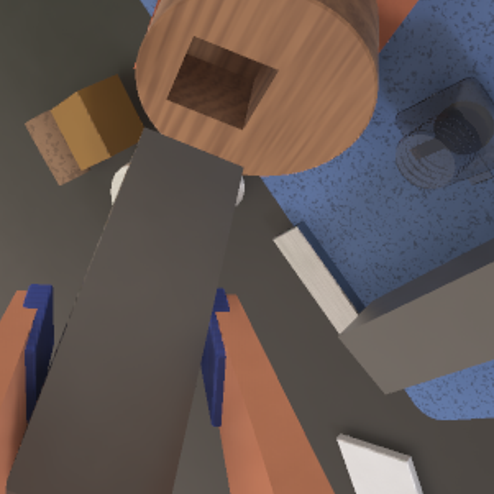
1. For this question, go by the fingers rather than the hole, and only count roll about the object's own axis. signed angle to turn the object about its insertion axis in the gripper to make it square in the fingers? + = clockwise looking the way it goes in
-14°

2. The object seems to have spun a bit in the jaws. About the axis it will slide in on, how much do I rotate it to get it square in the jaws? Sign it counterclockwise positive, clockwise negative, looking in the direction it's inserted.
14°

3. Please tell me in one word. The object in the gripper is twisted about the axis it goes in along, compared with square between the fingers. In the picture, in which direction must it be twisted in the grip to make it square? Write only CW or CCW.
CCW

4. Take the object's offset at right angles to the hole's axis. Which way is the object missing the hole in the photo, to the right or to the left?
It's missing it to the left.

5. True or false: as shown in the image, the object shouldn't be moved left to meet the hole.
True

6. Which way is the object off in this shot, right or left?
It's off to the left.
